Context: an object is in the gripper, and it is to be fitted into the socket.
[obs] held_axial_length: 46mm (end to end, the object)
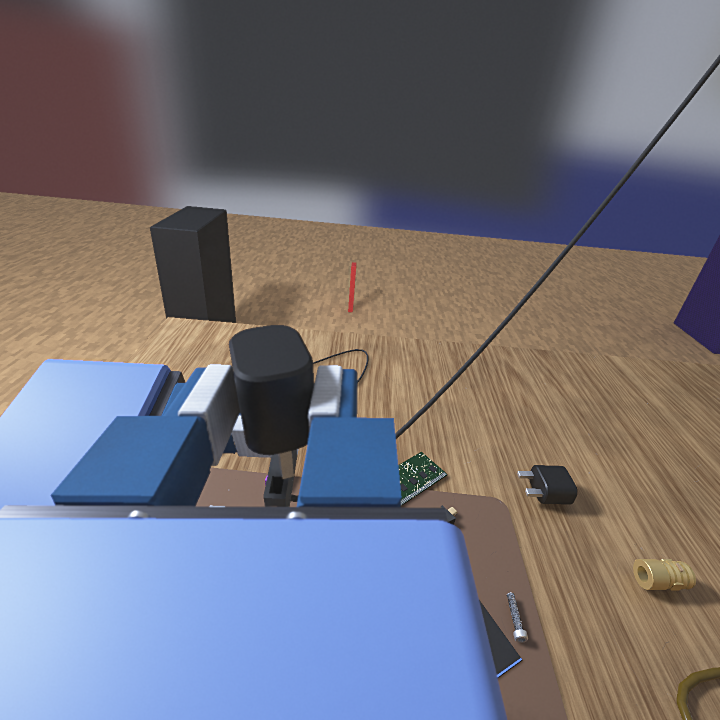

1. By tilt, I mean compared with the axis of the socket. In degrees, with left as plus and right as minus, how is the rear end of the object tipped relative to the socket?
+2°

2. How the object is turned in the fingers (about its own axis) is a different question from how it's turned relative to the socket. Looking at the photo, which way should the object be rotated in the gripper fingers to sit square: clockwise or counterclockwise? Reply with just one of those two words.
clockwise

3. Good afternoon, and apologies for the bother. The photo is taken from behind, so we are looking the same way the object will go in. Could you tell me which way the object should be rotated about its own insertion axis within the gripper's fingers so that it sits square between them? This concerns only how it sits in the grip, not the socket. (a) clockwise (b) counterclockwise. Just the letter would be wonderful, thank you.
a

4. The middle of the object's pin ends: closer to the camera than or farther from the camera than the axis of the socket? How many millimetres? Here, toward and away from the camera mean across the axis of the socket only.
farther, 0.2 mm

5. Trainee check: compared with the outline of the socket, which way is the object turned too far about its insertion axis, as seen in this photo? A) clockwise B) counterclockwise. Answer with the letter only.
B

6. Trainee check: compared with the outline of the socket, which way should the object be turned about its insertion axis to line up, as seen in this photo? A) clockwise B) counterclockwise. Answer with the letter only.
A

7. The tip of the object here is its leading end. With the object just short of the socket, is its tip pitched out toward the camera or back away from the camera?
Out toward the camera

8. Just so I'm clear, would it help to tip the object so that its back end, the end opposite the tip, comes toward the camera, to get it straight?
Yes

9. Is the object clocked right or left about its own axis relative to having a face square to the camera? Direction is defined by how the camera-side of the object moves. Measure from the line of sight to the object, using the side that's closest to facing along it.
right
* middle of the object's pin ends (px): (281, 452)
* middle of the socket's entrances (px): (281, 458)
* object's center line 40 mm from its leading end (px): (270, 363)
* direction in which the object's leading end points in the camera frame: [-0.01, 0.88, 0.48]
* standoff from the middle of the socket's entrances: 4.2 mm
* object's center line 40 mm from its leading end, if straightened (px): (276, 386)
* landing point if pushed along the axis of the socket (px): (281, 458)
